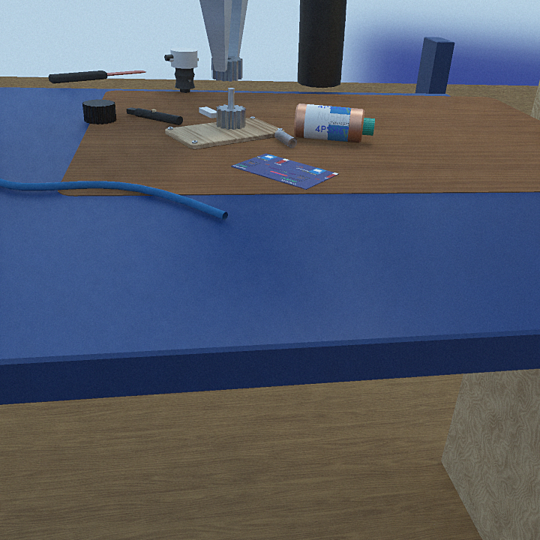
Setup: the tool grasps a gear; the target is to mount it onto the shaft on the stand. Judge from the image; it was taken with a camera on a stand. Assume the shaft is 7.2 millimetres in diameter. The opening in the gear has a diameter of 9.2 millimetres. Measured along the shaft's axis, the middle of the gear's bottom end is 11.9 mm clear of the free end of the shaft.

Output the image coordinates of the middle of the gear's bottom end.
(227, 78)
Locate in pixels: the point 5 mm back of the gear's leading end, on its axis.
(227, 73)
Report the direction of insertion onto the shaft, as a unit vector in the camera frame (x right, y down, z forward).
[-0.05, 0.87, 0.48]
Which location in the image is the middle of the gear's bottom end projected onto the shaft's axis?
(231, 77)
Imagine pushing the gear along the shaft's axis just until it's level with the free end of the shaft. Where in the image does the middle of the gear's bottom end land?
(227, 89)
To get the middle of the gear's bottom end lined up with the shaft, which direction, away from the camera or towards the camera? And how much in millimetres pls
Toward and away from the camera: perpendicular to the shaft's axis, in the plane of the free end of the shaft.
Can't tell exactly from this view: somewhere between 7.0 mm towards and 15.0 mm away. I'd look again from closer, or from another side.
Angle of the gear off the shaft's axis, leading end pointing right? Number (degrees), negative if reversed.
+1
